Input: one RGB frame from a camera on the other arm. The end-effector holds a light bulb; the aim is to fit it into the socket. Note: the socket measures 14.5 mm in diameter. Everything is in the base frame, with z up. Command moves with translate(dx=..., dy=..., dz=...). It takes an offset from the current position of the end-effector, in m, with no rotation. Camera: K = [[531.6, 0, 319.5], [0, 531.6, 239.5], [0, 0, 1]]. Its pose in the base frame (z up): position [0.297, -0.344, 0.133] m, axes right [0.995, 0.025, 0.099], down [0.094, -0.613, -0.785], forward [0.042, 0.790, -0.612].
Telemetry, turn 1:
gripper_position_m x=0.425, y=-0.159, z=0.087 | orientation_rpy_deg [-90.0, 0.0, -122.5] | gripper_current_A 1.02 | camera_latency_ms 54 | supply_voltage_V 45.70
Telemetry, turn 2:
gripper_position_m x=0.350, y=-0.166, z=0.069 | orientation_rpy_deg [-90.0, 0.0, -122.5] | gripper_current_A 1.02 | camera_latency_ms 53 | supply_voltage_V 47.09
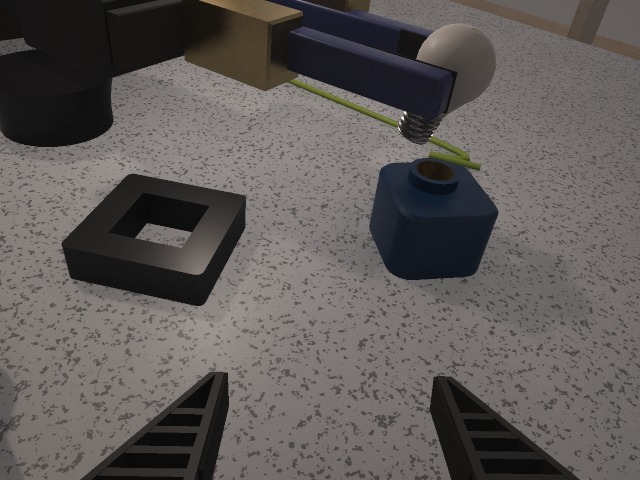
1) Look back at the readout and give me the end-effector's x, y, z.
x=0.350, y=-0.166, z=0.069

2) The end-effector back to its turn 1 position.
translate(dx=0.075, dy=0.007, dz=0.018)

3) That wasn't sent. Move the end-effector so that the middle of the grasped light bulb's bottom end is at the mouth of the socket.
translate(dx=0.010, dy=-0.008, dz=-0.011)

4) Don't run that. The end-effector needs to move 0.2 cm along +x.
translate(dx=0.002, dy=0.000, dz=0.000)
